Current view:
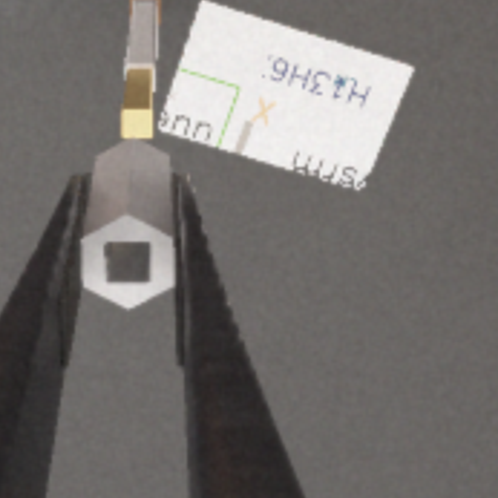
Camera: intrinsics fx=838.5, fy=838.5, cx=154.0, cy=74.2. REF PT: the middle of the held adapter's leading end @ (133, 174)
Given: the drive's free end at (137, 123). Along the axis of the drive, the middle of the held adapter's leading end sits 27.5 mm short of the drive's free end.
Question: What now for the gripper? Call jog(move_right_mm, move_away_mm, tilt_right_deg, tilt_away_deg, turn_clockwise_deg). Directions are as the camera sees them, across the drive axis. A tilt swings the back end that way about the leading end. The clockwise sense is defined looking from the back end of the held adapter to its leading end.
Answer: jog(0.0, 0.0, 0, 0, 0)
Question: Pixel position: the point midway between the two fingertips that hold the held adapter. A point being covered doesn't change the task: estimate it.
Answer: (131, 198)
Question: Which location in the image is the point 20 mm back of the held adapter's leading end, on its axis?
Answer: (130, 224)
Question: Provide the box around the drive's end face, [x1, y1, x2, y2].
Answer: [122, 109, 152, 138]
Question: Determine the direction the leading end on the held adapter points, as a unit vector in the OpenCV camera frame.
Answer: [0.00, -0.28, 0.96]
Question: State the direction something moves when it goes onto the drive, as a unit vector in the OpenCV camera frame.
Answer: [0.00, -0.28, 0.96]
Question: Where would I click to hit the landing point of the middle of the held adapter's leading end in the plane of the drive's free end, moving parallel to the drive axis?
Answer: (137, 123)
